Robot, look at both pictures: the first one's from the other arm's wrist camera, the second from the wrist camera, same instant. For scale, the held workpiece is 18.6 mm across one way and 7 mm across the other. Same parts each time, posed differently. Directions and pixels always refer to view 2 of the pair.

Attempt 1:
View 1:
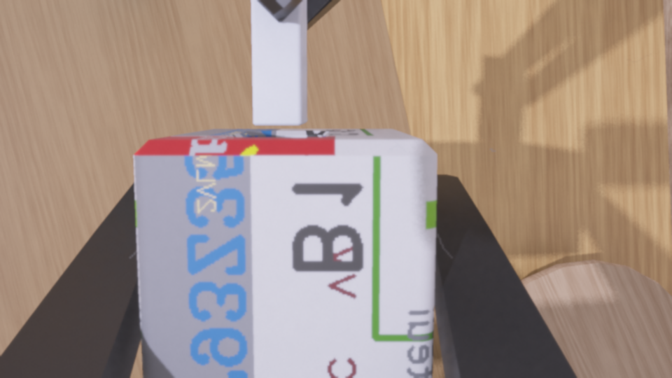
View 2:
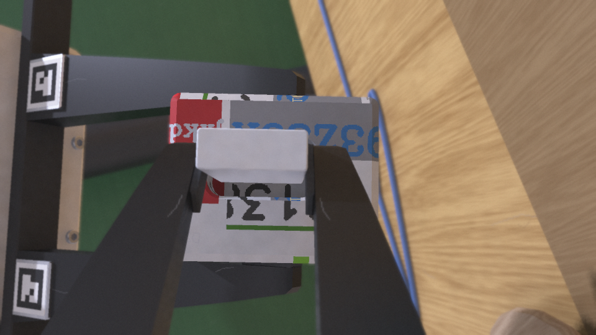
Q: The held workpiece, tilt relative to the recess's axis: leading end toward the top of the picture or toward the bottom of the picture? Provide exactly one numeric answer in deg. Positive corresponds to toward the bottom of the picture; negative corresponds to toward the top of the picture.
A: 0
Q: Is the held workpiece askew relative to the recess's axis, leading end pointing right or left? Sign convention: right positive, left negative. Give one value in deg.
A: 0
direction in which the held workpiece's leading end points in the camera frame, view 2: [-0.02, 0.10, 1.00]

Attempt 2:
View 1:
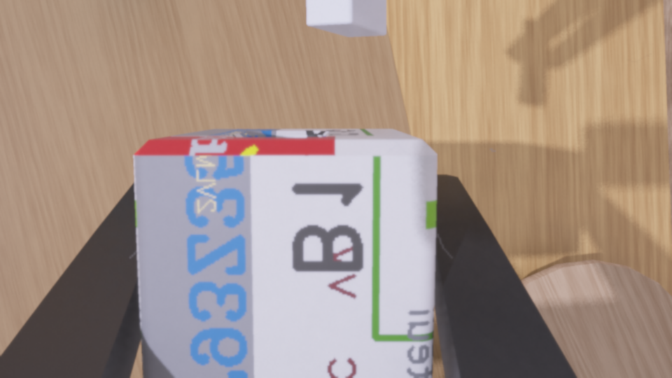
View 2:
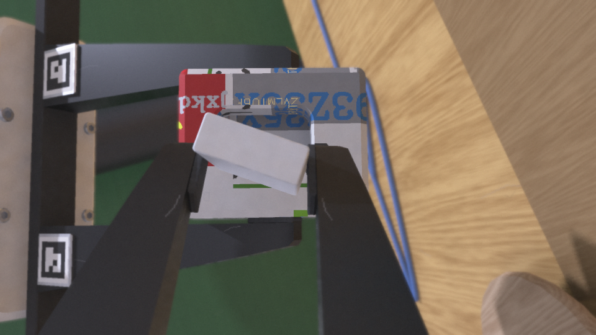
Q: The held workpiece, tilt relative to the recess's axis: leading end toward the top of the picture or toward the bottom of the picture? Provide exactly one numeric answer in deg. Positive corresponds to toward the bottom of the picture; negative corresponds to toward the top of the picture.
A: 0
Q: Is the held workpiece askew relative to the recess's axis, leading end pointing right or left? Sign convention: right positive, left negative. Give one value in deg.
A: +1
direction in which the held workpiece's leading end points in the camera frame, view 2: [0.00, 0.11, 0.99]

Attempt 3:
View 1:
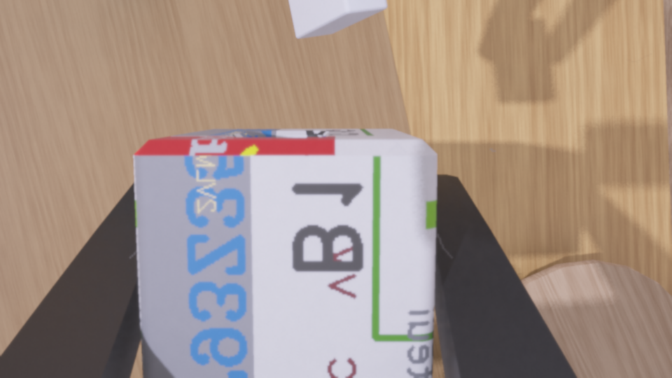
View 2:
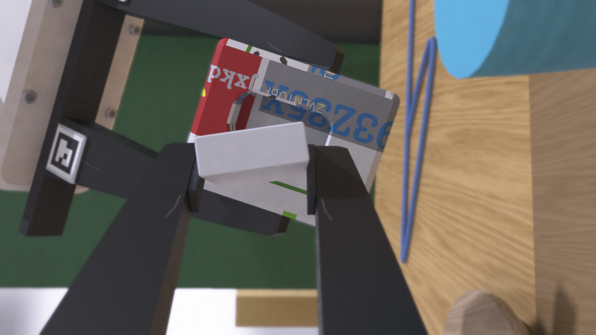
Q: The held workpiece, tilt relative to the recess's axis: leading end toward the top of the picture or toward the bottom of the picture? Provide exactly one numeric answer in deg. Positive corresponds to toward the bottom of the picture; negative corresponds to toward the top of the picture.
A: +11
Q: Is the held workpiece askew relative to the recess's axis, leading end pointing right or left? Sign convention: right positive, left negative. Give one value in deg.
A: -4
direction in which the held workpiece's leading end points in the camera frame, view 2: [-0.02, 0.10, 1.00]
